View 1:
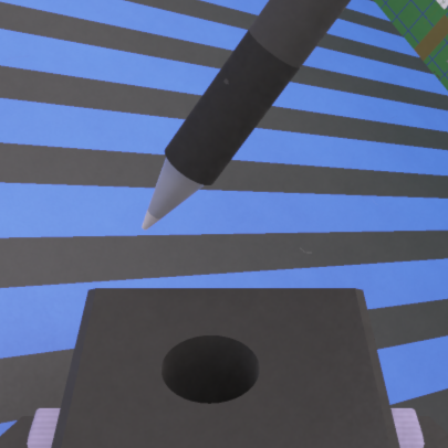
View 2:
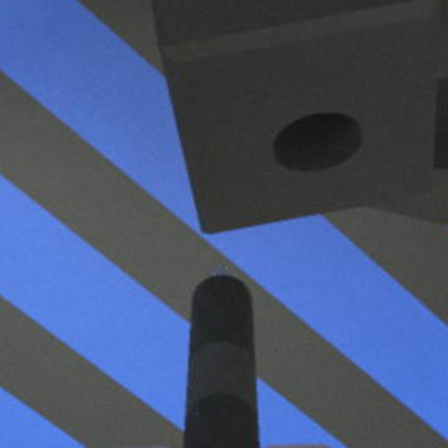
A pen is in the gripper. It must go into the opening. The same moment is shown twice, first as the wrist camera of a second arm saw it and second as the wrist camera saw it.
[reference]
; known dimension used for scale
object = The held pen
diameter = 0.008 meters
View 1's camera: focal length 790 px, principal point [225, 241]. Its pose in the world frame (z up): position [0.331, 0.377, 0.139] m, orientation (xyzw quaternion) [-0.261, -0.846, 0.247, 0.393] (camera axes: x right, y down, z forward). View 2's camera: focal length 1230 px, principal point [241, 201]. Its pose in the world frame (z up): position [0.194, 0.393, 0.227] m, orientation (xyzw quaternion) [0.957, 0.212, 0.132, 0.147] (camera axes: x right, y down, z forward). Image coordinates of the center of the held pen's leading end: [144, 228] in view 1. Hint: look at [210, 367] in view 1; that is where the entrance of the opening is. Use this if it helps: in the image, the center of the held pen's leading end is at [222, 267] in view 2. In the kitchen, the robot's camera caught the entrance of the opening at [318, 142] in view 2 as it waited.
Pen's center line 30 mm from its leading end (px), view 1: [269, 55]
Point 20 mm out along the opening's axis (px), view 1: [208, 242]
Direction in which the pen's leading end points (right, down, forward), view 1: [-0.56, 0.71, 0.42]
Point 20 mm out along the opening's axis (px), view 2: [347, 261]
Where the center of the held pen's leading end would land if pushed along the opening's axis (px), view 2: [211, 203]
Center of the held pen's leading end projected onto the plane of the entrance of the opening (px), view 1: [148, 291]
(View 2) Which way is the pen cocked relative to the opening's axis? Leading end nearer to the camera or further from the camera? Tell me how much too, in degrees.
Further, 34°
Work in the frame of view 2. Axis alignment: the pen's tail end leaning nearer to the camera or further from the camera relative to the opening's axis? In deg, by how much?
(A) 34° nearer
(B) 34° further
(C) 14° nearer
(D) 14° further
A
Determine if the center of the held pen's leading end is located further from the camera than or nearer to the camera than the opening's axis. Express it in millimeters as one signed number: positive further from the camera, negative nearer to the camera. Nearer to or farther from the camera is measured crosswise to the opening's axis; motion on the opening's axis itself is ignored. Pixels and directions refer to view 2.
8.9
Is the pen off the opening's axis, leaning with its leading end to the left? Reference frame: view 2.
No
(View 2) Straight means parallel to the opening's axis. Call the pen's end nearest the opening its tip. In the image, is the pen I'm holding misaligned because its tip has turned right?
Yes
